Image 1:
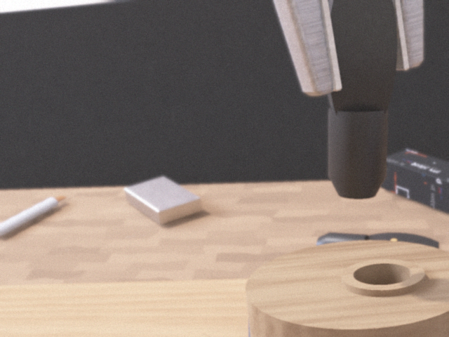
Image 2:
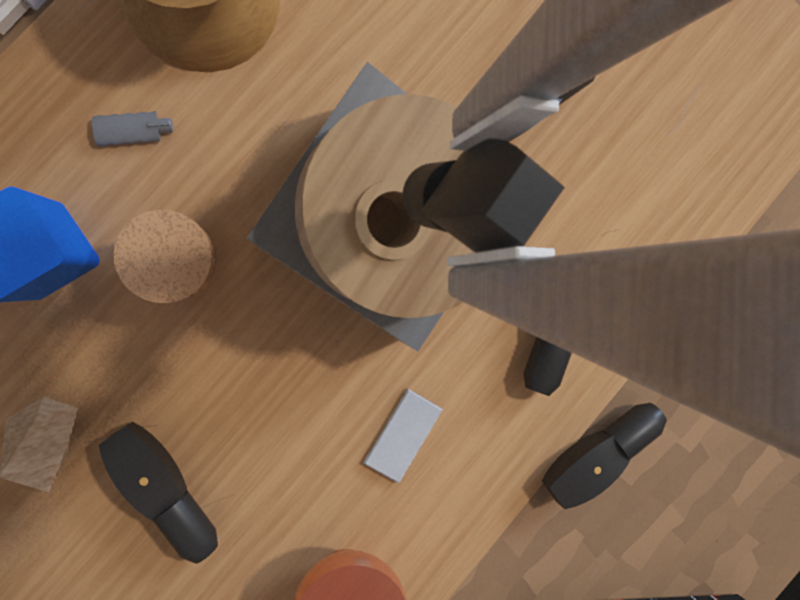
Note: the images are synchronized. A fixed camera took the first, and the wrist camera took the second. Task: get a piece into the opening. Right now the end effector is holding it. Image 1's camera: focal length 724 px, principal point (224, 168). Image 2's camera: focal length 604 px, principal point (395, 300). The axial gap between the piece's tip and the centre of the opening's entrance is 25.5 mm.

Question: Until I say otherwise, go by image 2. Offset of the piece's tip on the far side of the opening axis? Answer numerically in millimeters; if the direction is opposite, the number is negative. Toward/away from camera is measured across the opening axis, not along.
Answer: +3

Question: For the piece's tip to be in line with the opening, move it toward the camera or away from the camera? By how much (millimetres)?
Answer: Toward, 3 mm

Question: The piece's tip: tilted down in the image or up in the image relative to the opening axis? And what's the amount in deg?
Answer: Up, 5°

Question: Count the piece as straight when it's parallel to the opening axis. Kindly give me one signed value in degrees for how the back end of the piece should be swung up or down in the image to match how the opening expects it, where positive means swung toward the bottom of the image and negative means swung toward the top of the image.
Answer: -5°

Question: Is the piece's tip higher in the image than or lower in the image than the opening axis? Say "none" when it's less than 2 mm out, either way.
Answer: Higher

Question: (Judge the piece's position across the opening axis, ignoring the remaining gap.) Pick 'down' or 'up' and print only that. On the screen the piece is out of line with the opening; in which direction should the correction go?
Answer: down

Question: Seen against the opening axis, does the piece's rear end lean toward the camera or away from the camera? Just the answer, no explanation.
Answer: Toward
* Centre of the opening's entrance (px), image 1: (382, 273)
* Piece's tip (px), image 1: (356, 194)
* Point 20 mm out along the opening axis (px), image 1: (377, 209)
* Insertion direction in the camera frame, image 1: [0.11, 0.97, 0.22]
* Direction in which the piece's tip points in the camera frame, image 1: [0.02, 0.98, 0.20]
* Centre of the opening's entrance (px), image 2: (394, 219)
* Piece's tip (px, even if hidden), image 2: (427, 195)
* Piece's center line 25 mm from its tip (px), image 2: (457, 197)
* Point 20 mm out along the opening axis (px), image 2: (412, 217)
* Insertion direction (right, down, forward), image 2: [-0.26, -0.10, 0.96]
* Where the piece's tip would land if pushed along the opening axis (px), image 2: (401, 201)
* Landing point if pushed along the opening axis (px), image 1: (363, 277)

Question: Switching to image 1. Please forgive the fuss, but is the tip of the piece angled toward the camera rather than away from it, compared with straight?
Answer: Yes

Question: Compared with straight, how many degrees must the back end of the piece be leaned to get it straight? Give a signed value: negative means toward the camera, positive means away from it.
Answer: -2°
